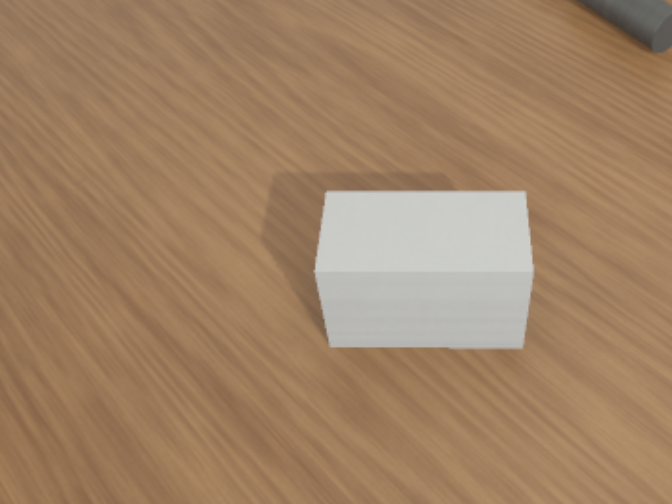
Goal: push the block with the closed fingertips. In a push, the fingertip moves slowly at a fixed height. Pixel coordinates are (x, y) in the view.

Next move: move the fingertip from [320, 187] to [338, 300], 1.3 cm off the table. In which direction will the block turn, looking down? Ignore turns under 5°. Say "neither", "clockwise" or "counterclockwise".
counterclockwise
